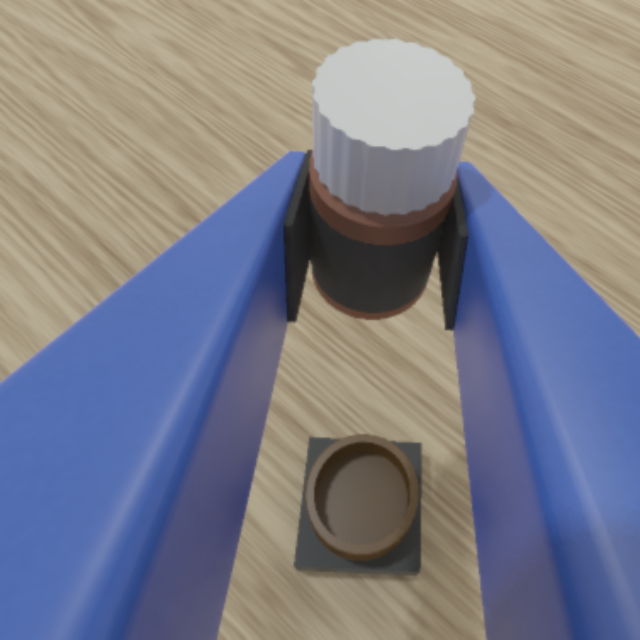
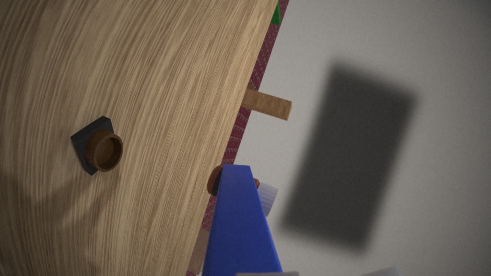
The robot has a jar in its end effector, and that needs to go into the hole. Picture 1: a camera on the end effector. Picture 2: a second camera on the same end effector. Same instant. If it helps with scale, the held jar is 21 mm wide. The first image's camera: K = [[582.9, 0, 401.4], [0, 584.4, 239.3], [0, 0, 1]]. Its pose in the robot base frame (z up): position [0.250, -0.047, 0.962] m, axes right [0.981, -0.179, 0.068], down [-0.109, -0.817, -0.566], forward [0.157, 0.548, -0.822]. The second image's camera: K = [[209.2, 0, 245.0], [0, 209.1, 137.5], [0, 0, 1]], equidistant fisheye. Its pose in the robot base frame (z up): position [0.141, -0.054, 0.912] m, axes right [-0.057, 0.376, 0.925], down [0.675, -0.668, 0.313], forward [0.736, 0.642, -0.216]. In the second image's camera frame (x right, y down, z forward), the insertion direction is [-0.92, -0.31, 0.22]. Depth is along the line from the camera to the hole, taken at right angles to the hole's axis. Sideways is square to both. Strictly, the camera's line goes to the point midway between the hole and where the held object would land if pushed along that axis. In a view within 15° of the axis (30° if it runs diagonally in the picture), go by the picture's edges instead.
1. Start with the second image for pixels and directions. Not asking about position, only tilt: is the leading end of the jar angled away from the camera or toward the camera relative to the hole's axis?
toward
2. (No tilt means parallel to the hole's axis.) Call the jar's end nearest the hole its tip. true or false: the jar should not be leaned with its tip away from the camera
false
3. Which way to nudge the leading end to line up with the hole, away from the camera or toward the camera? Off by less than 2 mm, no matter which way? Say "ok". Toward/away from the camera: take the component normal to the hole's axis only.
toward
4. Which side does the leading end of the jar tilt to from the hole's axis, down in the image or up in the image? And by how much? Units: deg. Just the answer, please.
up, 1 deg
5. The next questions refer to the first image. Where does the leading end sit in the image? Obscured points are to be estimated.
[369, 273]
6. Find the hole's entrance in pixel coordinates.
[362, 491]
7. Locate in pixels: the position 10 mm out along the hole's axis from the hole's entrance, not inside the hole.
[362, 482]
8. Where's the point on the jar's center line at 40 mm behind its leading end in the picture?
[392, 104]
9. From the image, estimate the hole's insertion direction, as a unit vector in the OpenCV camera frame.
[-0.07, 0.57, 0.82]
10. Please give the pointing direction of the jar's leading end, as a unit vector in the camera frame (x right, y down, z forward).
[-0.12, 0.57, 0.81]
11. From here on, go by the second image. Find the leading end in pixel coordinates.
[212, 178]
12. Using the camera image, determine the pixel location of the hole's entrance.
[109, 153]
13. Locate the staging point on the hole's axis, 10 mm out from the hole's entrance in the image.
[117, 158]
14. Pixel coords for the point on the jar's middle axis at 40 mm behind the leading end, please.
[269, 201]
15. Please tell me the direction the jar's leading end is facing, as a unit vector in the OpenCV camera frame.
[-0.92, -0.34, 0.18]
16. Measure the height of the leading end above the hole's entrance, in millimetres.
82.2 mm
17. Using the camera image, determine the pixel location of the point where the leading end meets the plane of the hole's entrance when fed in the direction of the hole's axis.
[126, 139]
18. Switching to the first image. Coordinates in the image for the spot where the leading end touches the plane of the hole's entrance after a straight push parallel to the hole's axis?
[363, 417]
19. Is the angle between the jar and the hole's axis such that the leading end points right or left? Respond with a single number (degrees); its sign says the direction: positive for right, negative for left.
-3
